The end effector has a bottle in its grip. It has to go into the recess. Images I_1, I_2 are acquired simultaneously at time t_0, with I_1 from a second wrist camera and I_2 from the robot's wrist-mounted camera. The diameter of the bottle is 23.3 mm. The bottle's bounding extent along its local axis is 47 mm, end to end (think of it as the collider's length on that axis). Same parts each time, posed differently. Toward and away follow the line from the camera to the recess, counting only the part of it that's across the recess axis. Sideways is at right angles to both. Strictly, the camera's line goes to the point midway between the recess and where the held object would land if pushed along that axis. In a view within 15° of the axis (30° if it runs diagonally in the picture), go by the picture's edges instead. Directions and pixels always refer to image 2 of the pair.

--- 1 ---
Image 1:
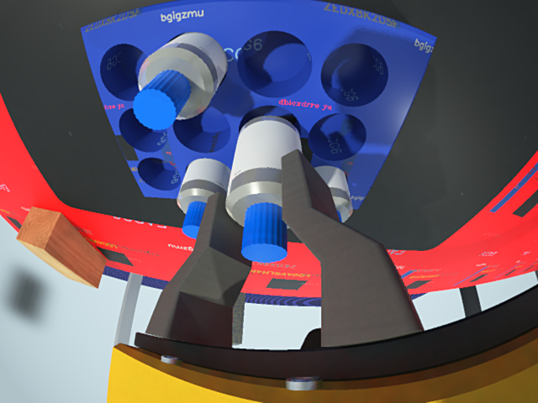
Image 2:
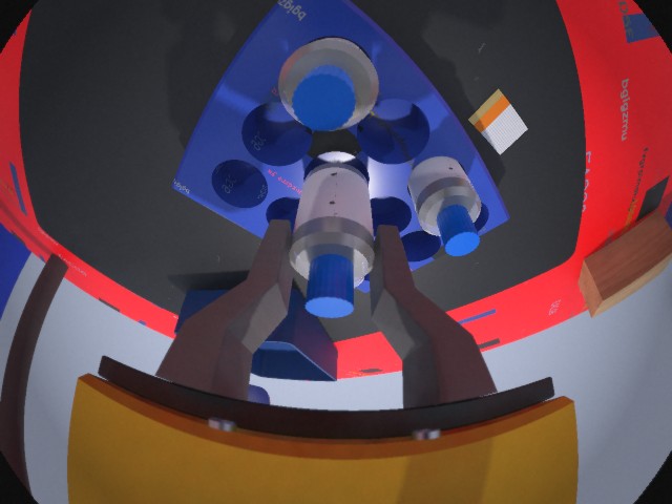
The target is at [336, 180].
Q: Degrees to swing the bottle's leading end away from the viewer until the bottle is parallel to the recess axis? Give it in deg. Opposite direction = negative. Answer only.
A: 0
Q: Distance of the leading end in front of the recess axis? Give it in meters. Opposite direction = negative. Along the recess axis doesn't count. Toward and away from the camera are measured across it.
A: 0.0000
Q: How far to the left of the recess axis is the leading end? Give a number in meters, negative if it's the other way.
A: 0.0000
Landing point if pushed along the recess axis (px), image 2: [336, 180]

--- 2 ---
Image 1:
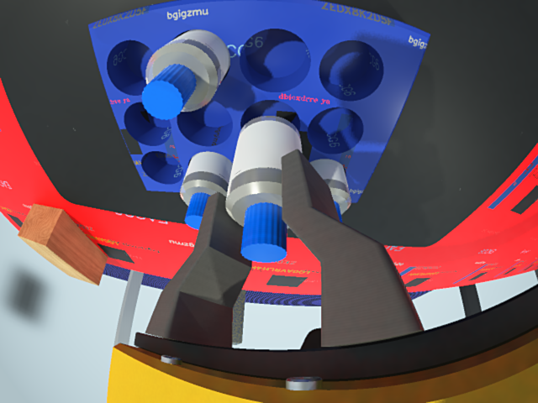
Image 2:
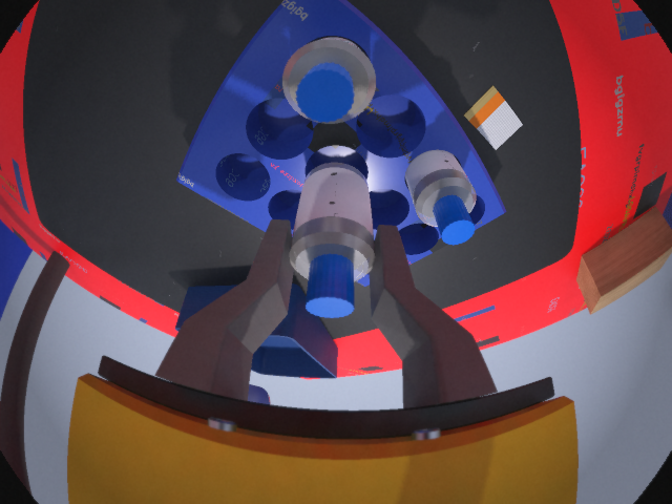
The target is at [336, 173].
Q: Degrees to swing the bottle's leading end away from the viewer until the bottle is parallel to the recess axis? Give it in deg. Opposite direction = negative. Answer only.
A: 0
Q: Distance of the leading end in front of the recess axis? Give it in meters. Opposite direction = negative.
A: 0.0000
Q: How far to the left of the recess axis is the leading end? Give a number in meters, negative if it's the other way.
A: 0.0000
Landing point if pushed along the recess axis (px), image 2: [336, 173]

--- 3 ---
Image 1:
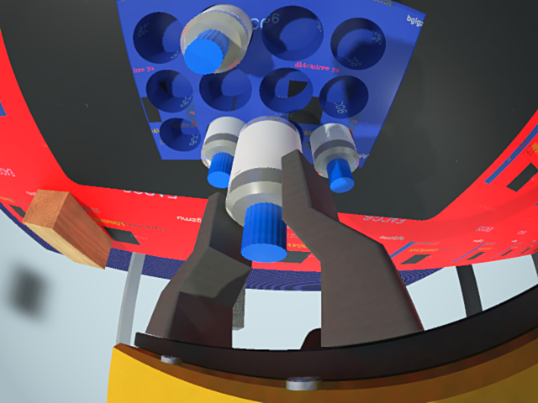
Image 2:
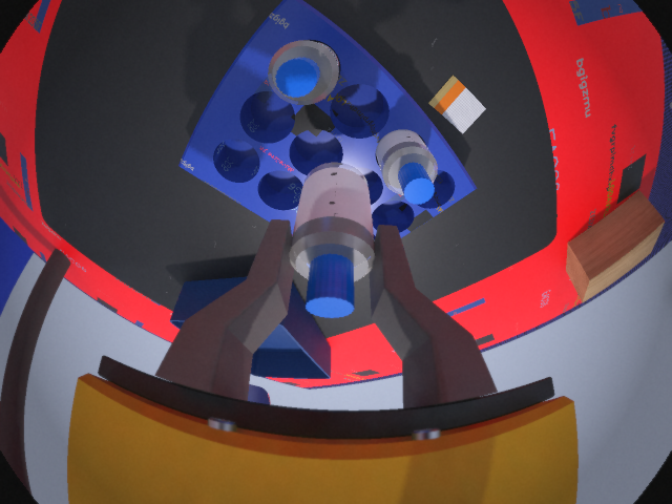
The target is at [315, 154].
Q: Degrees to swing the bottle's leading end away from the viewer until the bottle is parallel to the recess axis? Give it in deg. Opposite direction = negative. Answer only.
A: +4
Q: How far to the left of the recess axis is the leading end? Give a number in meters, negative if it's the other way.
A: -0.0094
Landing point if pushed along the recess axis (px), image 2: [336, 154]

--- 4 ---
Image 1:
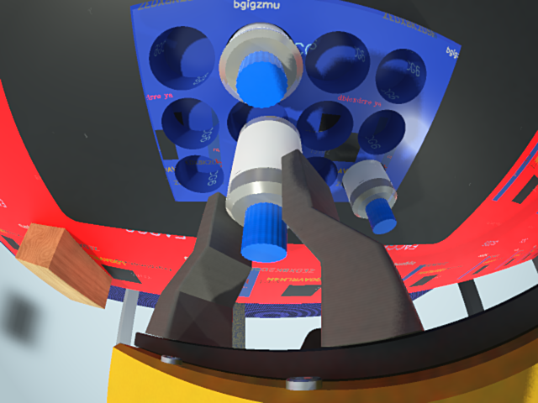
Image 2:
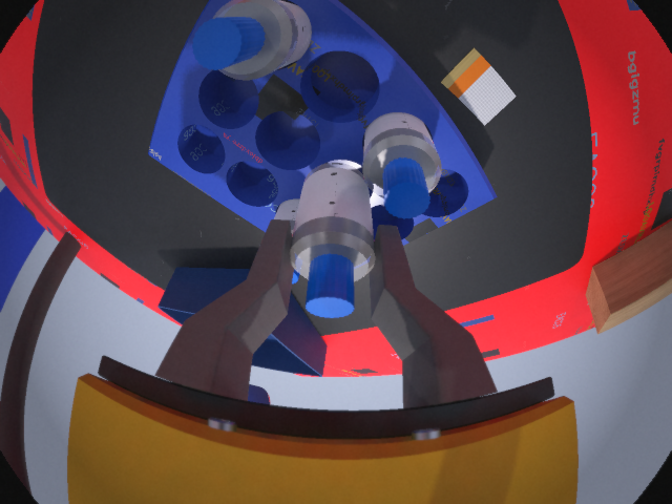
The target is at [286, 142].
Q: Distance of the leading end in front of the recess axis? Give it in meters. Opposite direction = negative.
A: -0.0061
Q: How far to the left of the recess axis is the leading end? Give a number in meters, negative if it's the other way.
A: -0.0227
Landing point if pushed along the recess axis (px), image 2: [338, 176]

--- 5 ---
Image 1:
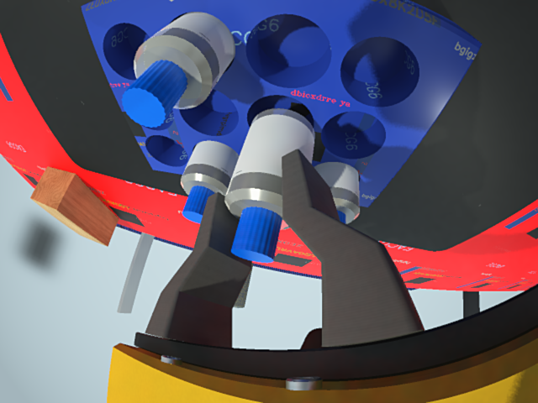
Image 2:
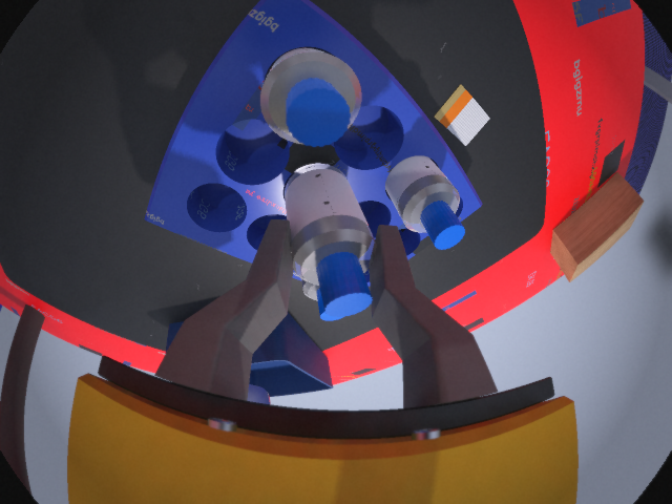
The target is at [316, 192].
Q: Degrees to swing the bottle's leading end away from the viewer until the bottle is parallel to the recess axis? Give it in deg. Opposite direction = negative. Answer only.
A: 0
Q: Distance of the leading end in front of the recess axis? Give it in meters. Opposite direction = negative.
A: +0.0025
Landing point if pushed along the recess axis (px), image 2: [315, 186]

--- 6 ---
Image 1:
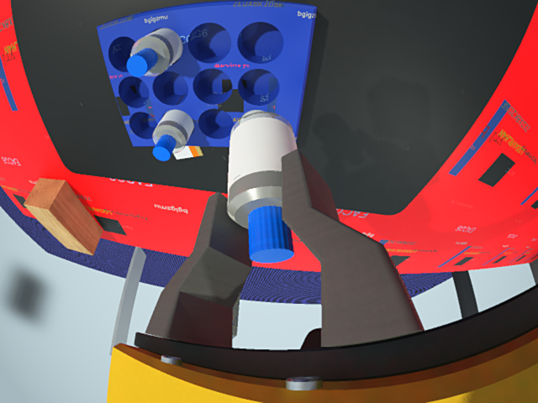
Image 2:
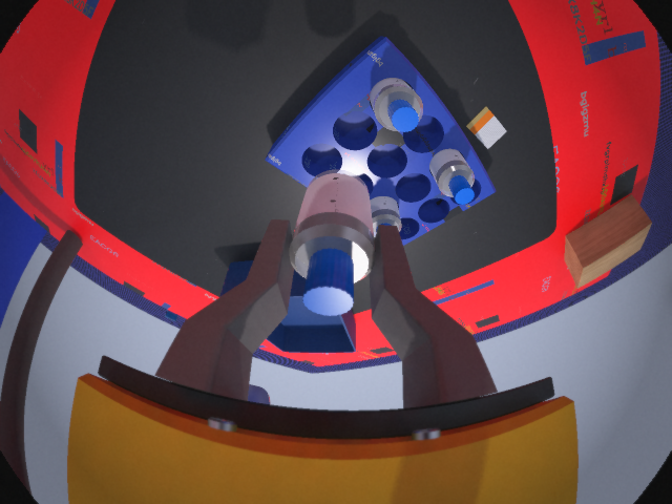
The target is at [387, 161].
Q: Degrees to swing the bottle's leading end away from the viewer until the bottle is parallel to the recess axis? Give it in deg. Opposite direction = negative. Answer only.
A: -8
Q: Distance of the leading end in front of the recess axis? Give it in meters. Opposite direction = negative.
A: +0.0227
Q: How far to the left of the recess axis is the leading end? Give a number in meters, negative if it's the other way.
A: +0.0248
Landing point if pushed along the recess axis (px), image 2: [340, 133]
